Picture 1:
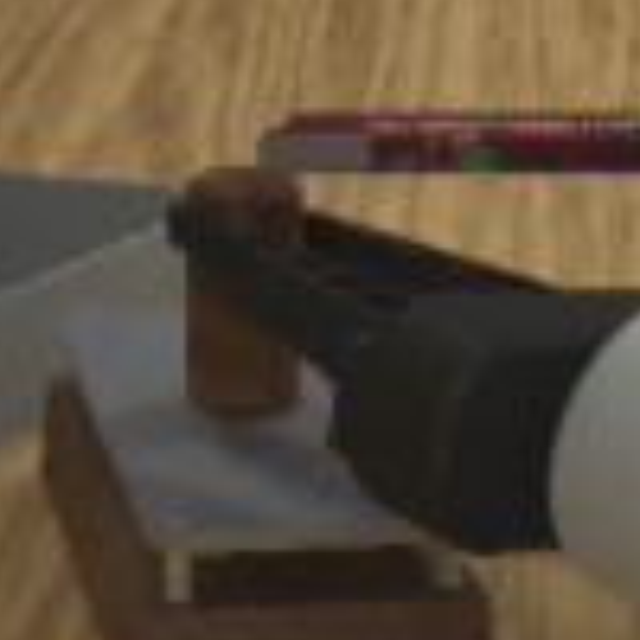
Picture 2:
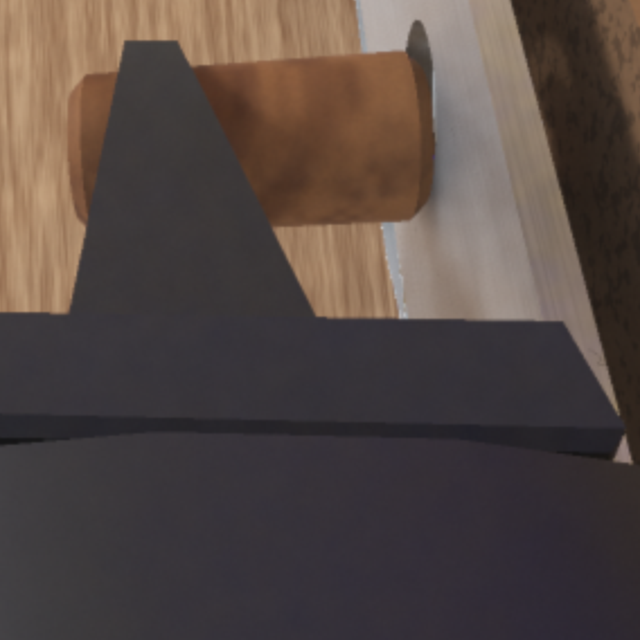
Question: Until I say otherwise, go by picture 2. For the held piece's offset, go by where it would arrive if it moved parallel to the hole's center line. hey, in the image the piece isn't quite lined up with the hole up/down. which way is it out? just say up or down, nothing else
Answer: down

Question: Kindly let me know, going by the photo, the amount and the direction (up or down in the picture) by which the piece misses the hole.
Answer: Down, 4 mm

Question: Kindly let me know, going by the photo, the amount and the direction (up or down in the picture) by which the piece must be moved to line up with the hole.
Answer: Up, 4 mm
